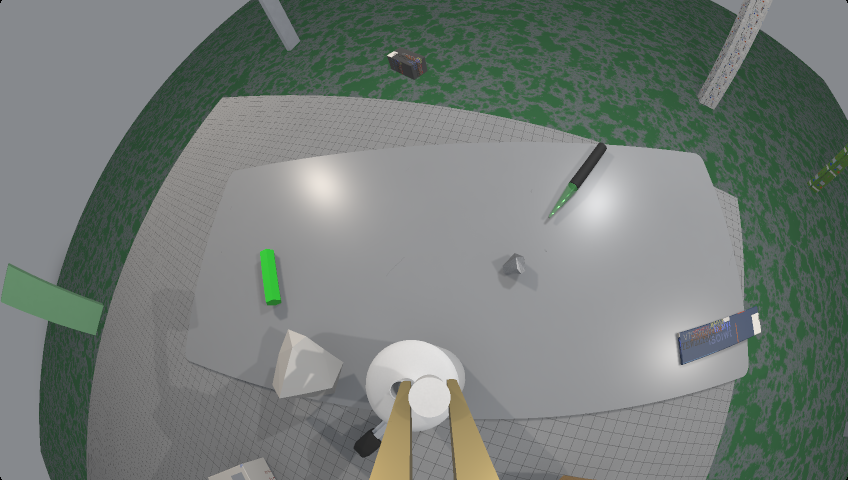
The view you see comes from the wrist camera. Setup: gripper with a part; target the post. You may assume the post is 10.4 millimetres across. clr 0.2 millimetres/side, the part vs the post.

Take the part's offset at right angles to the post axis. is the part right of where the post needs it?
yes
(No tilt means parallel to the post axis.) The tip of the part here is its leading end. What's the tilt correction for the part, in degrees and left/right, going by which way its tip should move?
9° right
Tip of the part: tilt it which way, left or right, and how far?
9° to the right
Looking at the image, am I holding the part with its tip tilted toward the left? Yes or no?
Yes
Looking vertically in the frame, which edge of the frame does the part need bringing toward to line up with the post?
The bottom edge
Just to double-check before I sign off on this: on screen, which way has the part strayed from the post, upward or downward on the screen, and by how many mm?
Upward, 0.9 mm
